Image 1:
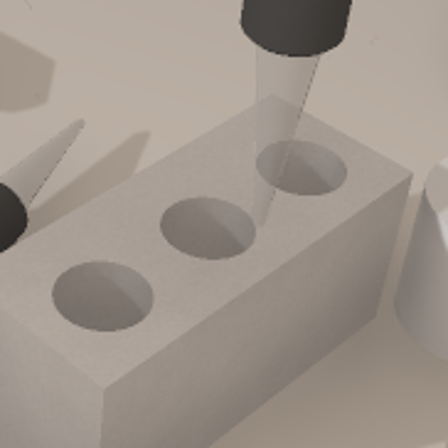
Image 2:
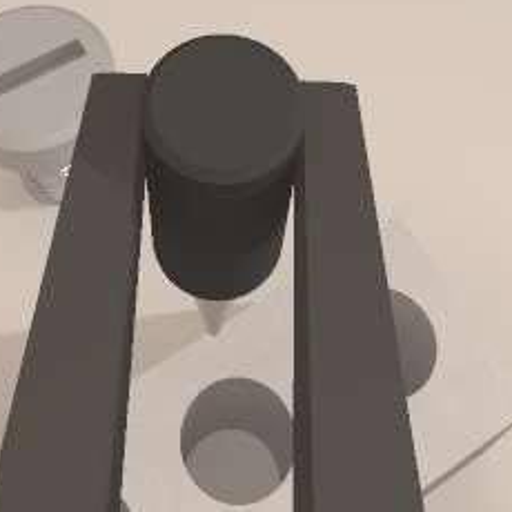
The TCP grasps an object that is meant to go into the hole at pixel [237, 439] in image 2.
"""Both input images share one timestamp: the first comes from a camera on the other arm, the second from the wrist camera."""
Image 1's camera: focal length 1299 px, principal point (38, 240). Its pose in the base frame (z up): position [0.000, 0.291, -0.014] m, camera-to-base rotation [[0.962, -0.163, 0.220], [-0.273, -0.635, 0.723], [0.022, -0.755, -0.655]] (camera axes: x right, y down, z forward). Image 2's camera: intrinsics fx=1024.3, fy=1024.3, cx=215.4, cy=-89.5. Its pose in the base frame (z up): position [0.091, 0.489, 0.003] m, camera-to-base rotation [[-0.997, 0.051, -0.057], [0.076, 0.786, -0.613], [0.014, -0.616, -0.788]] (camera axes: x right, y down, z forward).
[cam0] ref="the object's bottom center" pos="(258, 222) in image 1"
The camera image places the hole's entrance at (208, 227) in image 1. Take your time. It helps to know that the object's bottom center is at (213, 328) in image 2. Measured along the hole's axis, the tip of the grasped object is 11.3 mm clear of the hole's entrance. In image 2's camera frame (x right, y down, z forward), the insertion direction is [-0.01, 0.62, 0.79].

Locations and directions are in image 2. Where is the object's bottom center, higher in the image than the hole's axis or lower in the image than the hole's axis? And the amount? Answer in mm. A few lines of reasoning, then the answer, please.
Bottom at (213, 328), hole at (237, 439)
Gap along the axis ≈ 11.3 mm
Pushed straight in, it lands at (212, 349)
Its miss has a component of 89.3 px up in the image
Scale that way ≈ 6.91 px/mm
Offset = 89.3 / 6.91 = 12.9 mm
Answer: higher, 12.9 mm
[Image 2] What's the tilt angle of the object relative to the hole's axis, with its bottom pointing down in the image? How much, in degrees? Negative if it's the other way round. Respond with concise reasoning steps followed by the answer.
Bottom at (213, 328)
50 mm back along its center line: (219, 198)
If it were straight, that would be at (219, 198)
The difference has a component of 0.0 px down in the image
At about 8.53 px/mm, that's 0.0 / 8.53 = 0.0 mm
Its upper end leans asin(0.0 / 50) = 0° that way
Answer: 0
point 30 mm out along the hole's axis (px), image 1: (227, 91)
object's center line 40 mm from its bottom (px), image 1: (293, 20)
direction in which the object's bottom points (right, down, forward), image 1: [-0.02, 0.75, 0.66]
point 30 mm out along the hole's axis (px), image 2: (244, 390)
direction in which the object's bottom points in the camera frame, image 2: [-0.01, 0.62, 0.79]
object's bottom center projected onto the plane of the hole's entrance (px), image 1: (250, 271)
